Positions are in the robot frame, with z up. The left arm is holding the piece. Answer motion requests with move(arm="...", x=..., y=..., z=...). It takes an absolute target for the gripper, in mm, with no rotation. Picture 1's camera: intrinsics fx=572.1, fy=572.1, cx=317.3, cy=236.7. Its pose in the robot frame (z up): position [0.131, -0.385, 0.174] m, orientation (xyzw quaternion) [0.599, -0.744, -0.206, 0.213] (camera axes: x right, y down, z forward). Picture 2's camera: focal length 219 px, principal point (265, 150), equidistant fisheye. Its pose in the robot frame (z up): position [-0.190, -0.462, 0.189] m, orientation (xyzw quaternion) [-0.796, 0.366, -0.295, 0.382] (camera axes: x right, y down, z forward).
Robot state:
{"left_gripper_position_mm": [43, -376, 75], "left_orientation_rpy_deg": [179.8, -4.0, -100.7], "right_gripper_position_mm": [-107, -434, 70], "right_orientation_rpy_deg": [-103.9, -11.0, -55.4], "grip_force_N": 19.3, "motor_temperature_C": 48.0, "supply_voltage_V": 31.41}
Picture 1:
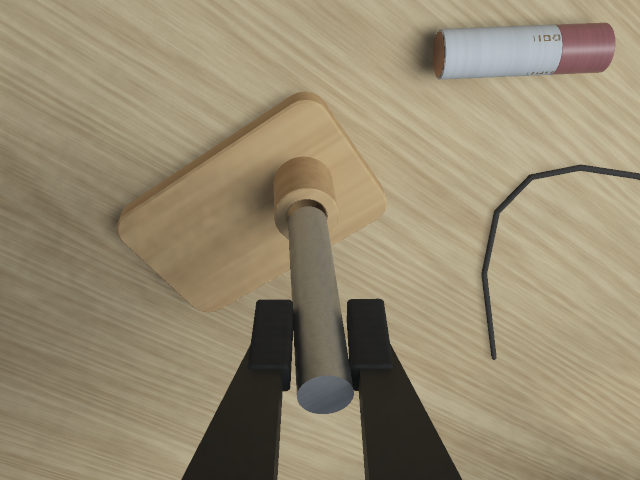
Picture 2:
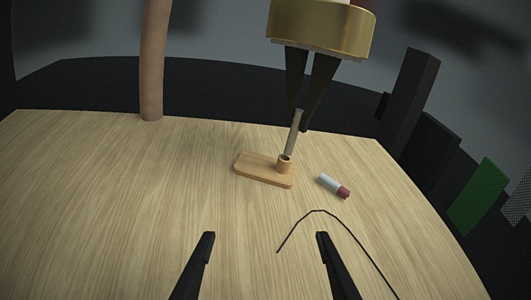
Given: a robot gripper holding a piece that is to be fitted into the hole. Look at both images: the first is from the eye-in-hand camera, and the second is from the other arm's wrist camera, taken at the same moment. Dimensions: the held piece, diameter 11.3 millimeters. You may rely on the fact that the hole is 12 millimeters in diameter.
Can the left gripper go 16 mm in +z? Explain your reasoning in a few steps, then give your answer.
Now at [43, -376, 75]
Move by [0, 0, 16]
x: 43 + 0 = 43
y: -376 + 0 = -376
z: 75 + 16 = 91
Answer: move(arm="left", x=43, y=-376, z=91)

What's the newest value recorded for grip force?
19.3 N
